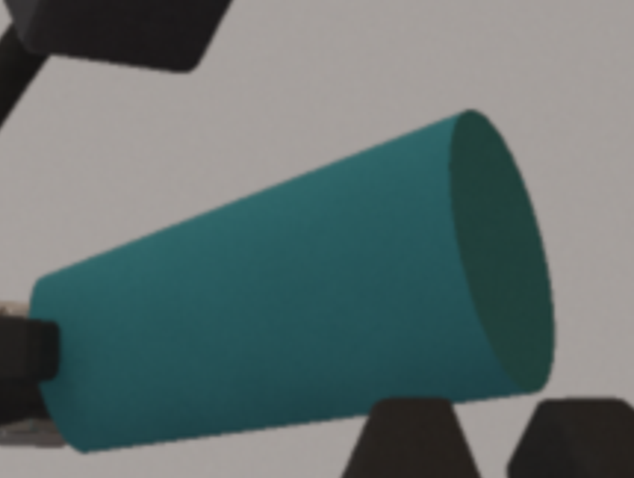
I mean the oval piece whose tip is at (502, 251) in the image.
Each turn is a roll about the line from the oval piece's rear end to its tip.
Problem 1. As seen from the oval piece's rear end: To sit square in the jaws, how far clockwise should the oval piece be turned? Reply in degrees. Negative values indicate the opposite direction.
-15
